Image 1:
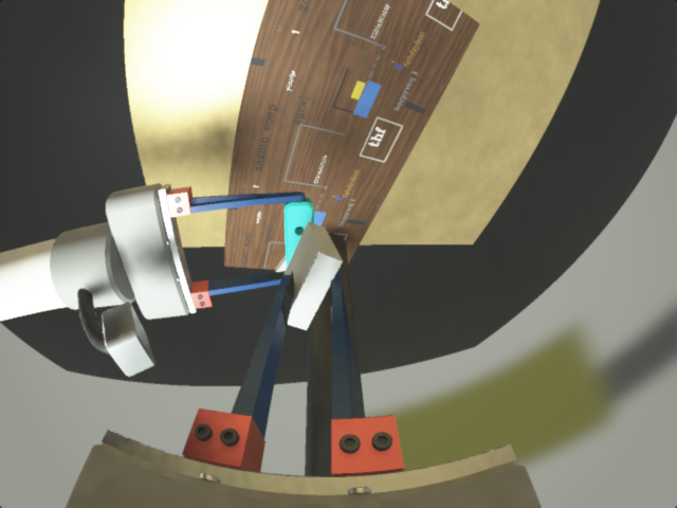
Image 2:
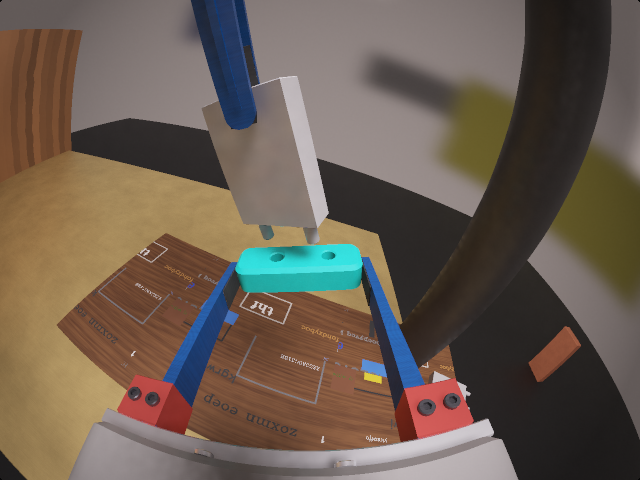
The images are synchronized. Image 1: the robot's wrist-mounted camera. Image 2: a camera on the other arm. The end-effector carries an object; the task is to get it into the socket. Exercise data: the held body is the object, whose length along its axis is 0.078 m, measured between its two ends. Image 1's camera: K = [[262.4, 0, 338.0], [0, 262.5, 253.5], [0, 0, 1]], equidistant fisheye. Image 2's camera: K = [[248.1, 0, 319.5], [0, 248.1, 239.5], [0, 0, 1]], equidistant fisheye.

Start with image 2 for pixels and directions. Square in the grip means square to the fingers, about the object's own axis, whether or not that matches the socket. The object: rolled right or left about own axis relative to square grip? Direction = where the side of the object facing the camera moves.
Left
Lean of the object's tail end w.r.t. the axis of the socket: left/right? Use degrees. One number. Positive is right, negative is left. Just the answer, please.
-10
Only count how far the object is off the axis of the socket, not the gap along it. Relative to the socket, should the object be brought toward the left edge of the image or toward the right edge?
It should be brought toward the right edge.
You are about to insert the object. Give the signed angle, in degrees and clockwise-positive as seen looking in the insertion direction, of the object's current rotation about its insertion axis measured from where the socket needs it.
+25°
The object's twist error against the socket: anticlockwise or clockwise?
The twist error is clockwise.
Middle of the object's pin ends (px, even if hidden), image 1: [302, 245]
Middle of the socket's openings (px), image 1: [299, 246]
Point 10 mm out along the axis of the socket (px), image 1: [300, 252]
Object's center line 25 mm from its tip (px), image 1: [304, 257]
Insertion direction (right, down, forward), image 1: [-0.20, -0.50, 0.84]
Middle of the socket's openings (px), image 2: [302, 255]
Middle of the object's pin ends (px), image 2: [289, 239]
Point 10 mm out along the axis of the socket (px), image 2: [300, 240]
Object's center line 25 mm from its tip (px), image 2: [276, 197]
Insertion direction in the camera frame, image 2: [0.04, 0.84, 0.55]
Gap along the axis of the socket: 10.2 mm
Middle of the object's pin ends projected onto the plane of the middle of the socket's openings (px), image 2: [291, 254]
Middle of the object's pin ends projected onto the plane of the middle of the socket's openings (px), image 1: [301, 240]
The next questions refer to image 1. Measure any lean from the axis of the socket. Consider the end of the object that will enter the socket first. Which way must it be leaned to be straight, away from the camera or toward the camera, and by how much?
Toward the camera, 10°
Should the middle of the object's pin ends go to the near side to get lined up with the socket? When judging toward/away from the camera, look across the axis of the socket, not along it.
No
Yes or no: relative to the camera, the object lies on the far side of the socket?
No
